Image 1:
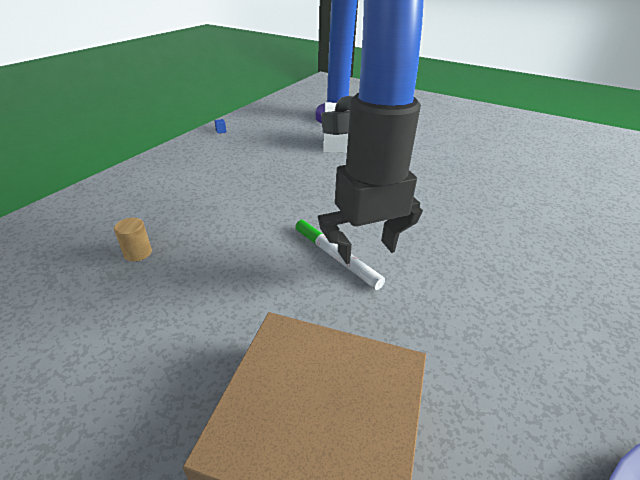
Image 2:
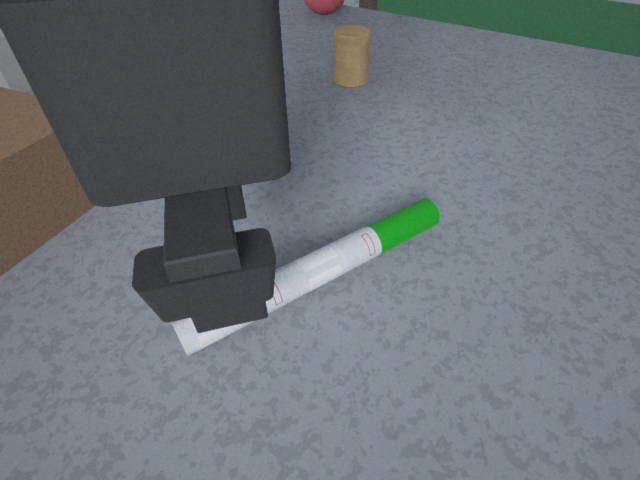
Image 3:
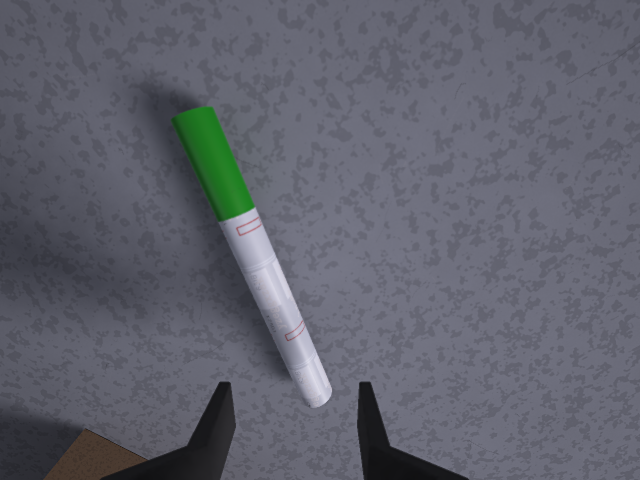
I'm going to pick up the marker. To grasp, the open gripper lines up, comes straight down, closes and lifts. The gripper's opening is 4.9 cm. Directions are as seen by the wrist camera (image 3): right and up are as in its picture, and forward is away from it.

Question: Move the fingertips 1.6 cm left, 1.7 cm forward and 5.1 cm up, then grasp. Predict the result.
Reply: It's held firmly, and lifts cleanly.

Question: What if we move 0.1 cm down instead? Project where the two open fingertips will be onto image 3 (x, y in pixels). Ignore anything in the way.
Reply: [233, 406] and [357, 406]

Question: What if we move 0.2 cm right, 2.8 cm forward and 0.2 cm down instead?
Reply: [254, 377] and [354, 377]
